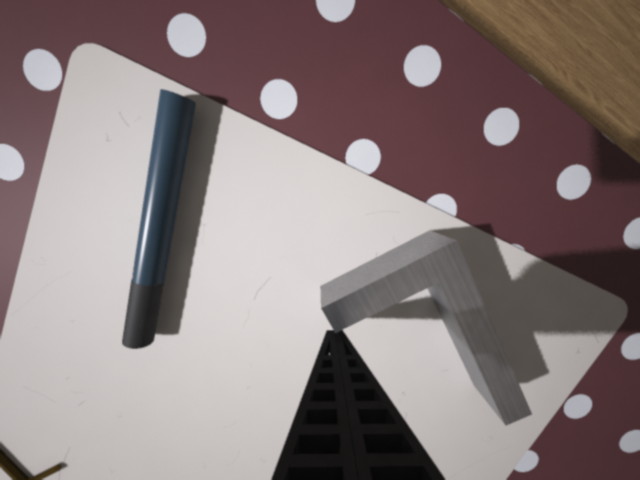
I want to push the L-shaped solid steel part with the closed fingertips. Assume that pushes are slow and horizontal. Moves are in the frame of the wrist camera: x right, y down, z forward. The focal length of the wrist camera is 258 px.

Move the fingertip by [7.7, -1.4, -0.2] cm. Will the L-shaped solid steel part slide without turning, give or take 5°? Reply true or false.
true

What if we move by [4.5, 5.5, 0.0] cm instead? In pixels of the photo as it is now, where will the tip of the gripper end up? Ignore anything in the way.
[416, 435]

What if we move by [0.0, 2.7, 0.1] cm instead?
[334, 382]

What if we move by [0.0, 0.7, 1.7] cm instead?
[333, 336]

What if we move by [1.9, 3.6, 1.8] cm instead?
[363, 381]

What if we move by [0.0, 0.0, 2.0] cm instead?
[332, 323]
